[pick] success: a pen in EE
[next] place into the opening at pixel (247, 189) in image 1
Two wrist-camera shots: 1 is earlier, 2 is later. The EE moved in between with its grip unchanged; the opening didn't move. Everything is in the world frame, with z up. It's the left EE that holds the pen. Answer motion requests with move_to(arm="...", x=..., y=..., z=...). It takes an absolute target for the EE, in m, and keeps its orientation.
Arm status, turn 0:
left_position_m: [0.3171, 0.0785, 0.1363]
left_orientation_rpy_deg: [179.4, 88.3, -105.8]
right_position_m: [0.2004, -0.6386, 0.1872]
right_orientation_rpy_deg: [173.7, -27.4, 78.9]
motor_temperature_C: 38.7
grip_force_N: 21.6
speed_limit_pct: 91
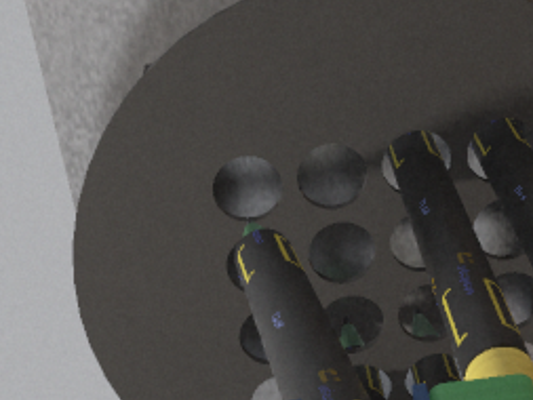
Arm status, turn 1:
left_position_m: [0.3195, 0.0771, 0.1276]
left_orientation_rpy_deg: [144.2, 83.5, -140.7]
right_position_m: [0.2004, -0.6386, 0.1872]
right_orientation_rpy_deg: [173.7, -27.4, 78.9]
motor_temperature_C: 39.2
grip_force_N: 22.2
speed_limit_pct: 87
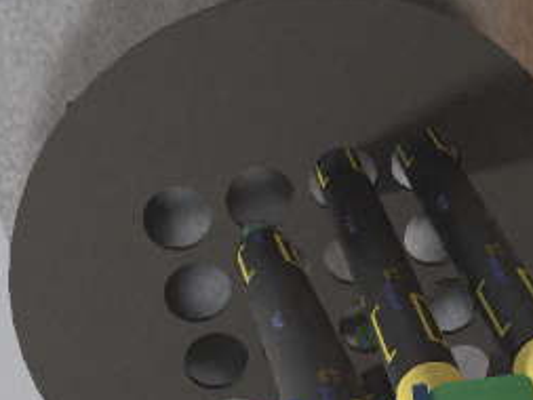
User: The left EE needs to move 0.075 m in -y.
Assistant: move_to(arm="left", x=0.3195, y=0.0021, z=0.1276)

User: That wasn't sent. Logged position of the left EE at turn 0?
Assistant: [0.3171, 0.0785, 0.1363]
